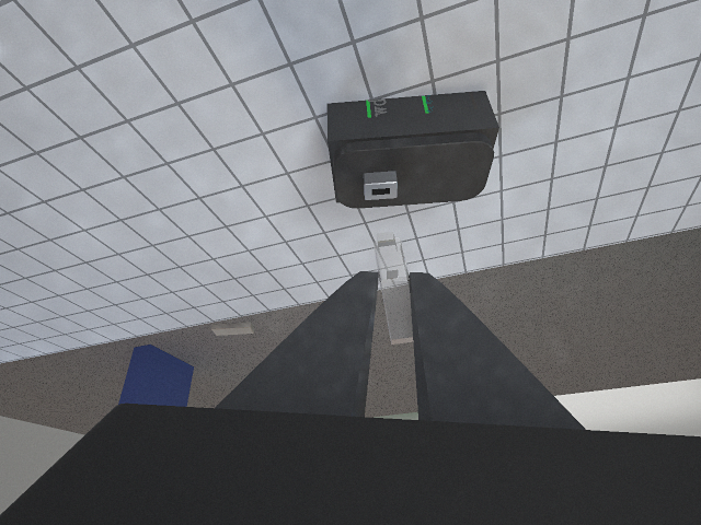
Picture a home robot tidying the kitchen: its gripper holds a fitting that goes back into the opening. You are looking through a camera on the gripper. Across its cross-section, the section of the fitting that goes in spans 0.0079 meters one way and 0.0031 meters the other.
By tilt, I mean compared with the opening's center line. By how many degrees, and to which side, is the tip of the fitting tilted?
4° to the left
